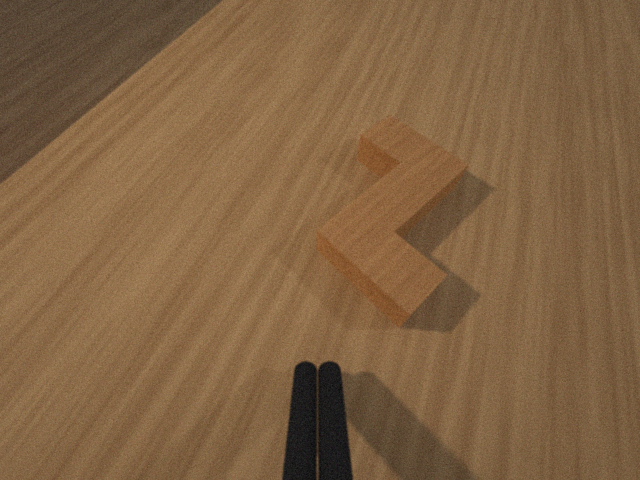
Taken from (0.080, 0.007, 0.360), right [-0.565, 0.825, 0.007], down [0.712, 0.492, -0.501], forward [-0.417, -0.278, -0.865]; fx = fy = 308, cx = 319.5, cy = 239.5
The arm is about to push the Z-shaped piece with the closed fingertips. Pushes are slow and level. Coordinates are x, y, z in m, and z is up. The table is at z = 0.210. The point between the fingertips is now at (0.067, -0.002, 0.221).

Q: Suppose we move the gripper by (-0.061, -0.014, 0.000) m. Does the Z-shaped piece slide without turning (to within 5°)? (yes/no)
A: yes

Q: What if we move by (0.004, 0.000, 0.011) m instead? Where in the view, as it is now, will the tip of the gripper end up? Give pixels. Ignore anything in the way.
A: (311, 377)
